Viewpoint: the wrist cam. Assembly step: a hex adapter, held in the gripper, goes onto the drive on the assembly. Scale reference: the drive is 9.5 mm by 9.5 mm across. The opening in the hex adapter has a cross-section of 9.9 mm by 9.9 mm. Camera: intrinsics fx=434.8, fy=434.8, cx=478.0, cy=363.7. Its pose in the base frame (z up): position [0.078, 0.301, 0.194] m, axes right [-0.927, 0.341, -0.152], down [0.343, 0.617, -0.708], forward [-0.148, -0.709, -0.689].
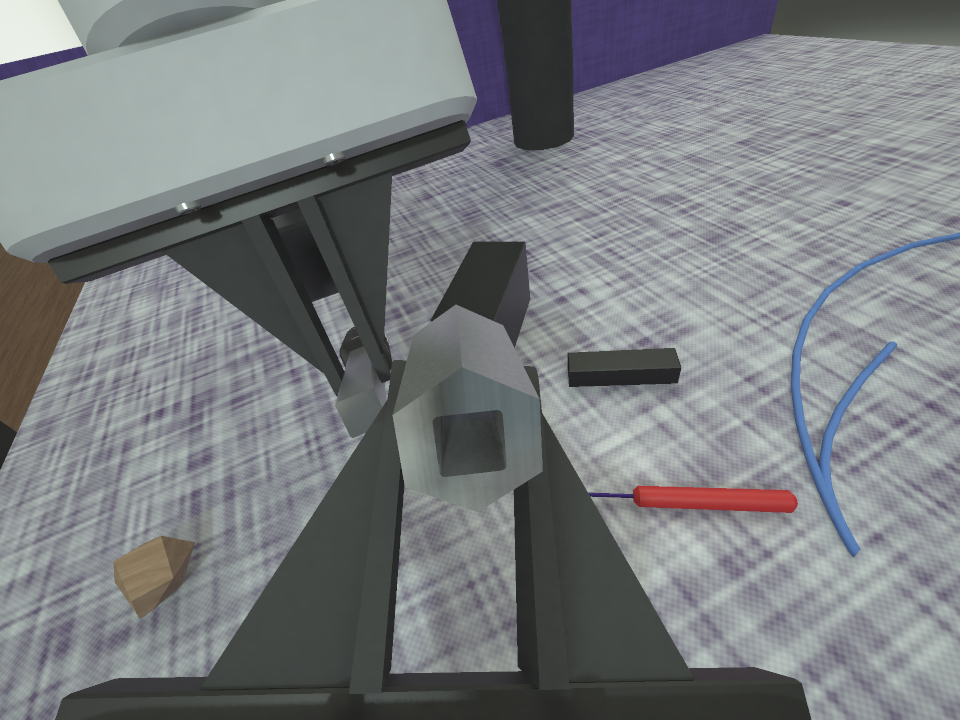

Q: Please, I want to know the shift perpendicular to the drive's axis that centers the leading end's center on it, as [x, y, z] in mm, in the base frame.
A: [26.1, 2.8, -5.3]

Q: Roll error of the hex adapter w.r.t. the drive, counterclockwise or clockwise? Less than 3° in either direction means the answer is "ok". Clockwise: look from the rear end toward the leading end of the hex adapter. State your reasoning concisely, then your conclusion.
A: Across its leading end, its midline runs from (417, 358) to (504, 349)
Matched to the drive, that would run from (419, 368) to (502, 339)
So it's rolled about 14° clockwise
Final answer: Clockwise

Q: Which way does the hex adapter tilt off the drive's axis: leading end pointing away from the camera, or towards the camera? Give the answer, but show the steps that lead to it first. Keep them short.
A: Leading end at (461, 354)
30 mm back along its center line: (467, 410)
If it were straight, that would be at (495, 388)
The difference has a component of 12.5 px away from the camera
At about 5.64 px/mm, that's 12.5 / 5.64 = 2.2 mm
Its rear end leans asin(2.2 / 30) = 4° that way, so its leading end points towards the camera
Final answer: Towards

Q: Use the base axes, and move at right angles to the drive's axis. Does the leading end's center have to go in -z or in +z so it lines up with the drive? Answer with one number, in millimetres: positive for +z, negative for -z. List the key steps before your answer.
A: Move right ≈ -25.9 mm, along [-1.00, 0.02, -0.03]
Move away from the camera ≈ 7.1 mm, along [0.04, 0.47, -0.88]
z: -25.9 × -0.03 + 7.1 × -0.88 = -5.5 mm
Final answer: -5.5

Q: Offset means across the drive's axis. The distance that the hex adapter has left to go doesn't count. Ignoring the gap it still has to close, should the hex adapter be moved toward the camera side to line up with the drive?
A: No

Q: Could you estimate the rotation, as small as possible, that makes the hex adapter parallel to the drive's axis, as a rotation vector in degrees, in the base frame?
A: [4, -5, 10]

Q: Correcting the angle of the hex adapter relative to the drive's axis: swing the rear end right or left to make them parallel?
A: Right

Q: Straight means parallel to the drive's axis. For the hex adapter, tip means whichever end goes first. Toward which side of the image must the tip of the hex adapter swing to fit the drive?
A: Left

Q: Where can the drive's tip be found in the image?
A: (362, 413)

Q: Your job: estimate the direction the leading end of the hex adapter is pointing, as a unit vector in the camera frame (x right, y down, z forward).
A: [-0.07, -0.33, 0.94]

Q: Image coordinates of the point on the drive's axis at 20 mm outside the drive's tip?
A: (359, 447)

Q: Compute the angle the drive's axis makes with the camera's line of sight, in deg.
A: 19°

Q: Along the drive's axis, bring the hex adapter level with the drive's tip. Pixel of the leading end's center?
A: (458, 351)
